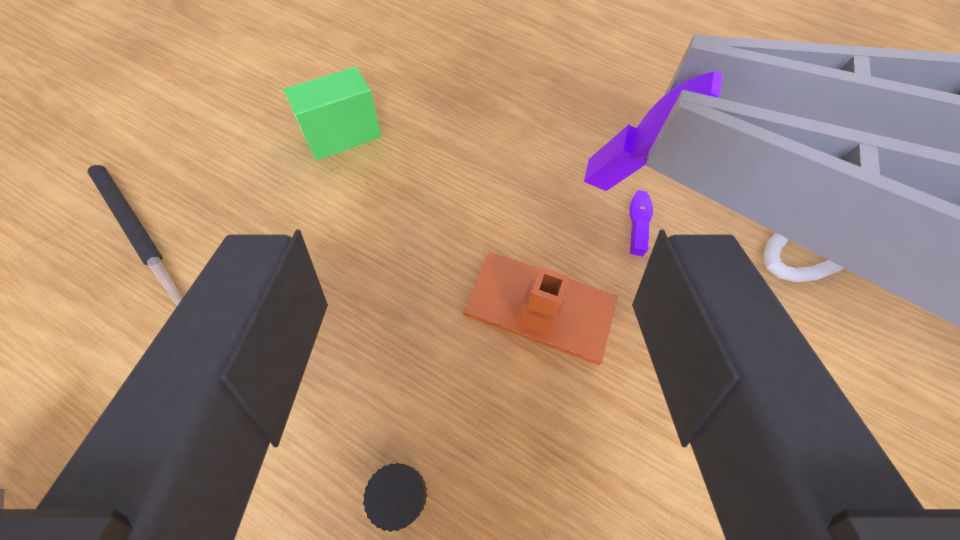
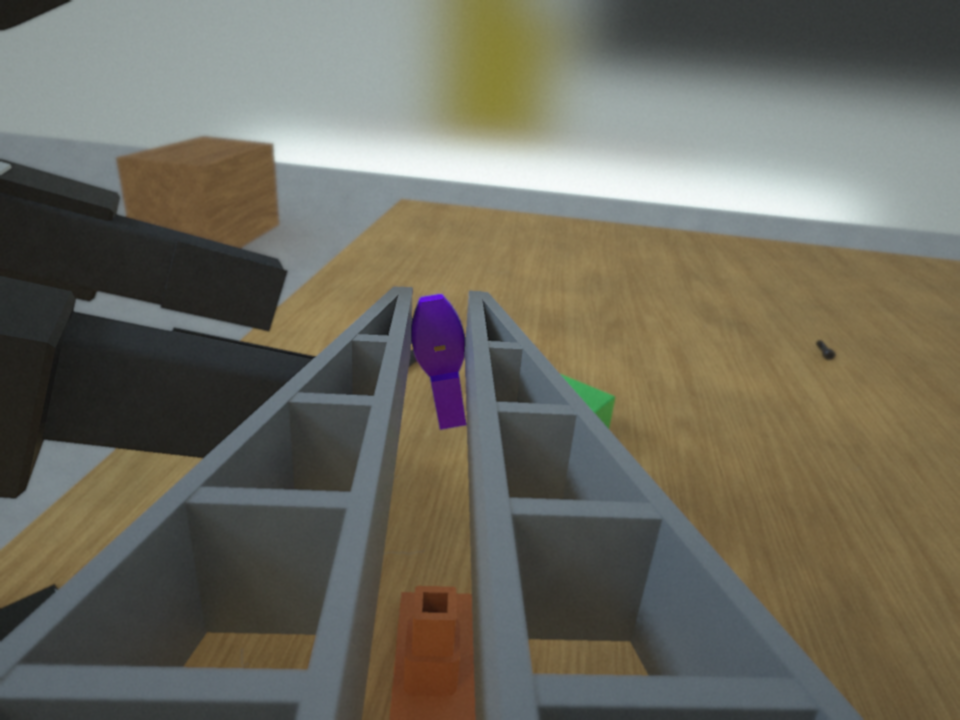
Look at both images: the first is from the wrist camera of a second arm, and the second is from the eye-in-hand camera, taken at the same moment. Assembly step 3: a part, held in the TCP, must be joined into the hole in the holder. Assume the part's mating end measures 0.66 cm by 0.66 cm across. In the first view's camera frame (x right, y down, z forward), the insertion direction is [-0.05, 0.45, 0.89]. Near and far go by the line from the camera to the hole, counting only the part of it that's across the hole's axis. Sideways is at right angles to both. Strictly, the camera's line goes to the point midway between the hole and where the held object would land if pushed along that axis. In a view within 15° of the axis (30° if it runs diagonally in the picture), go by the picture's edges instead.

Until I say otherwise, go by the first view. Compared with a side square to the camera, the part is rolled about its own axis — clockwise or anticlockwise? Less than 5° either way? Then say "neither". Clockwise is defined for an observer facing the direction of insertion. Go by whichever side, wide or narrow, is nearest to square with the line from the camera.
Anticlockwise

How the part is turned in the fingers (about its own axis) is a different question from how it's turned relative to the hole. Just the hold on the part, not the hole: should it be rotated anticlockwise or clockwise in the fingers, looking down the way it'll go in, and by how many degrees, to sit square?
Clockwise, 9°

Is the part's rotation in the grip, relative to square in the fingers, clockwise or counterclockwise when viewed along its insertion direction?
Counterclockwise

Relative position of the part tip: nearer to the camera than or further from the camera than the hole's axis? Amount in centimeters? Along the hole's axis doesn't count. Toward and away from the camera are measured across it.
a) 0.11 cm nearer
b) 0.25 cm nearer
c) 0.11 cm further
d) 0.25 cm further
c

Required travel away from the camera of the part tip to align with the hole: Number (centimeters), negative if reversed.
-0.11

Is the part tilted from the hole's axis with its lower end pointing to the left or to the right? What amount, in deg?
Left, 18°

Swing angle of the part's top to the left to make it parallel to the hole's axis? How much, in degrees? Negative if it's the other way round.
18

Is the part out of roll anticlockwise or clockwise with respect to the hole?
Anticlockwise

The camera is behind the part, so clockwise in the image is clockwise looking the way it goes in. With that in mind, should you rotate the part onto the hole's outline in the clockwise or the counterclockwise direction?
Rotate it in the clockwise direction.

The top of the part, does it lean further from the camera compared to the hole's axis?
No

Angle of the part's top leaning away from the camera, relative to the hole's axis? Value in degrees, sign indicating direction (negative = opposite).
-8
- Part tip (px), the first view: [596, 175]
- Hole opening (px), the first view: [550, 284]
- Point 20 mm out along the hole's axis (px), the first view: [562, 260]
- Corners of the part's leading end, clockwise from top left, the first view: [588, 159], [610, 169], [605, 191], [582, 182]
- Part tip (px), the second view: [451, 418]
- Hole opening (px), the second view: [435, 602]
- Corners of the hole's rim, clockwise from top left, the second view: [423, 592], [448, 592], [448, 613], [421, 612]
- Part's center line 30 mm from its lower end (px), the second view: [436, 327]
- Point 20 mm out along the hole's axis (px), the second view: [438, 550]
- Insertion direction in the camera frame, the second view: [-0.08, 0.89, 0.46]
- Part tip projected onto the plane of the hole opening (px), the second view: [439, 599]
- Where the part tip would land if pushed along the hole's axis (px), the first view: [549, 281]

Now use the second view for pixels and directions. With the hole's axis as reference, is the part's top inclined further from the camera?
No

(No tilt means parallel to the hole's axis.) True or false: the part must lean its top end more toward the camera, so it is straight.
False

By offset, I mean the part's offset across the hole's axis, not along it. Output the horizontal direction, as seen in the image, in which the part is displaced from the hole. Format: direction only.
right

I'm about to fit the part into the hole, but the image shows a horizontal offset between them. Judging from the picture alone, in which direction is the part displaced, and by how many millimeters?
Right, 1.2 mm.
